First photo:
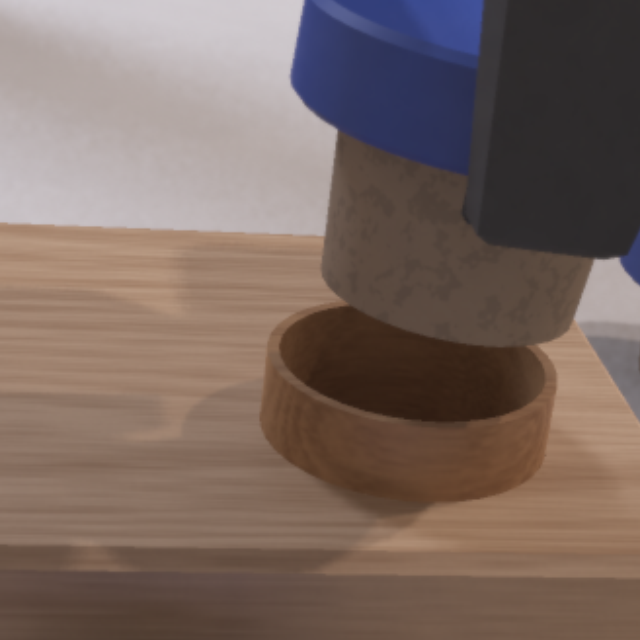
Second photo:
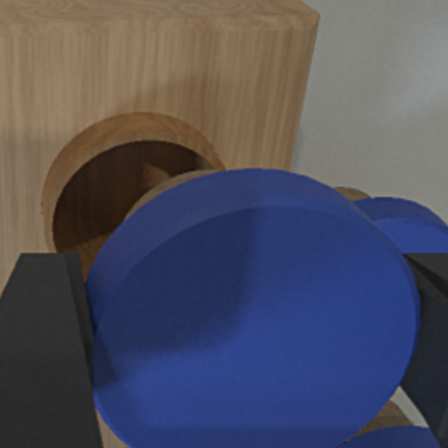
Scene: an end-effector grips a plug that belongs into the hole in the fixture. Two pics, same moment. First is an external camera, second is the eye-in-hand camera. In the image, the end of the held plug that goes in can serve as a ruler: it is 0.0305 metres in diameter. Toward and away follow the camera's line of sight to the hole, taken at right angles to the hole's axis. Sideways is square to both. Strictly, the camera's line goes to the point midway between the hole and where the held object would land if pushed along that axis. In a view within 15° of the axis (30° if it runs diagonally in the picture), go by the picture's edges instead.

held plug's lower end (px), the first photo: (446, 291)
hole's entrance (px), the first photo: (412, 359)
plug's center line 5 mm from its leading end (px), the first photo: (456, 249)
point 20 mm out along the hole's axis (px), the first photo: (434, 198)
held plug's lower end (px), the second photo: (200, 253)
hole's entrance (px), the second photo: (140, 224)
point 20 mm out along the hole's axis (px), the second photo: (160, 284)
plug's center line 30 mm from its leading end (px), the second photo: (249, 350)
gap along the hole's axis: 12 mm
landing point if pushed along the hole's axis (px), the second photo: (185, 219)
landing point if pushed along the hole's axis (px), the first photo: (432, 389)
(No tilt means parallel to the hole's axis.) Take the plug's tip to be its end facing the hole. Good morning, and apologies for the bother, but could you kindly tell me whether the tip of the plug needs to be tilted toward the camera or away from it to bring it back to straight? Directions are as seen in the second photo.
Toward
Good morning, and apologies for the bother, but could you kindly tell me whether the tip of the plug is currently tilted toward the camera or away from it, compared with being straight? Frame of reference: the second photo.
Away
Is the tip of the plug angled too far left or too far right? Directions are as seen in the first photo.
Too far left
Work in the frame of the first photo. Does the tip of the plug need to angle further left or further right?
Further right
